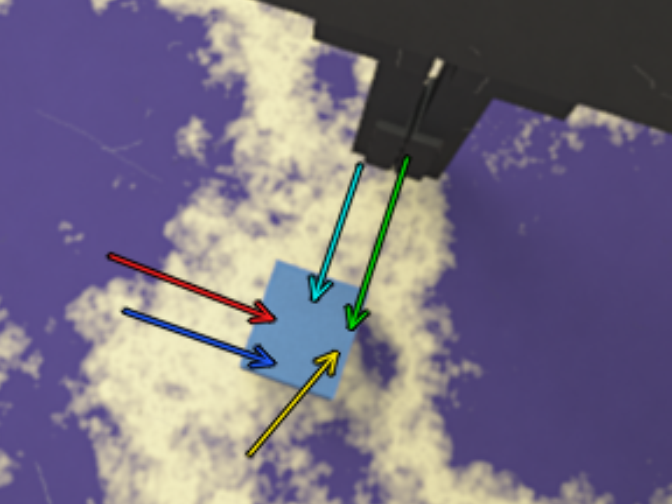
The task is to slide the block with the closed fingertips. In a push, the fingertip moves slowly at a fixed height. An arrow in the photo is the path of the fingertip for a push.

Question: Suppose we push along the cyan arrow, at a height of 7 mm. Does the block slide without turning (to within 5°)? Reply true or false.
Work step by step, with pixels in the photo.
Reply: The push goes from (360, 165) to (314, 298).
In the photo, it goes mostly down.
The center of mass is at (303, 331).
The push's line passes through the center of mass.
Pushing down, through the center of mass, slides it with almost no turn.
Answer: true
